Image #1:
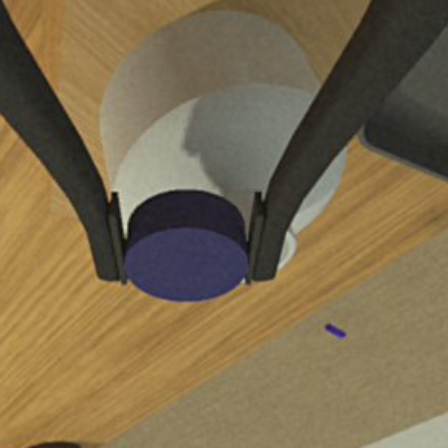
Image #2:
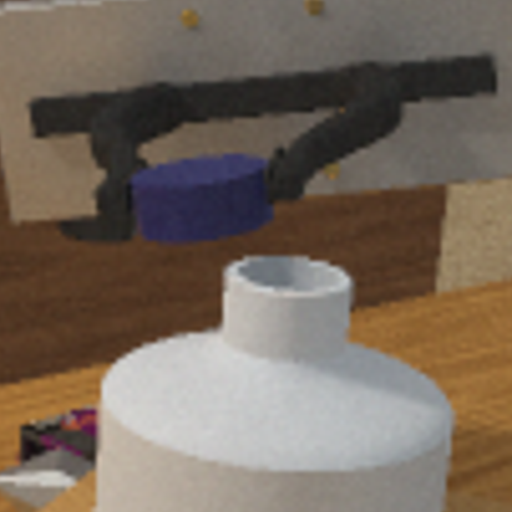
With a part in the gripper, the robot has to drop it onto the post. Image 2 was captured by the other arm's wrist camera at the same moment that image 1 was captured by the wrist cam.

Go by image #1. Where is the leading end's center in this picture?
[186, 230]

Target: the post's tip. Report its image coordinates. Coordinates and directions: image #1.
[253, 256]

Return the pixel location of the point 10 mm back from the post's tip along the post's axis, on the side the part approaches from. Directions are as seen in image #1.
[263, 285]

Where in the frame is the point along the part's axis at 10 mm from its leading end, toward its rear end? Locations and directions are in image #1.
[186, 264]

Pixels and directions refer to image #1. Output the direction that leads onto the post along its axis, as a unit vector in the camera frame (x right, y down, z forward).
[-0.19, -0.84, 0.51]

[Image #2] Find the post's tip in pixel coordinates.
[289, 274]

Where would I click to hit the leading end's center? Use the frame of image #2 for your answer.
[206, 224]

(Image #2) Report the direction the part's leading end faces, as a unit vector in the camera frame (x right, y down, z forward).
[0.11, 0.94, 0.32]

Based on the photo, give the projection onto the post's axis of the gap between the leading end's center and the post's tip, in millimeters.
2.9 mm

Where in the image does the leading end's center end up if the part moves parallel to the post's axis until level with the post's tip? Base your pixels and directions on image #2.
[205, 238]

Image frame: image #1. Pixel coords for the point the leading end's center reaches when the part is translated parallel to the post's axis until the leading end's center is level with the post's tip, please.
[183, 221]

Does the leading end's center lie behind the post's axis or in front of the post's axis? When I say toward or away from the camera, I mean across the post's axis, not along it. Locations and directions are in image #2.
behind

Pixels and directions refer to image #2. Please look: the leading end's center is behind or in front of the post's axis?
behind

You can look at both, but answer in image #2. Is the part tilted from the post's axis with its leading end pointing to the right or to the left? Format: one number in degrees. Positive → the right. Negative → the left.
12

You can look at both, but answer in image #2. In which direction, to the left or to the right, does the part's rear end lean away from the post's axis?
left

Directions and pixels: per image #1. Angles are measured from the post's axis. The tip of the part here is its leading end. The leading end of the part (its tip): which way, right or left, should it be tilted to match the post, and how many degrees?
Left, 11°

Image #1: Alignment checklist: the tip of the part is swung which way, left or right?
right
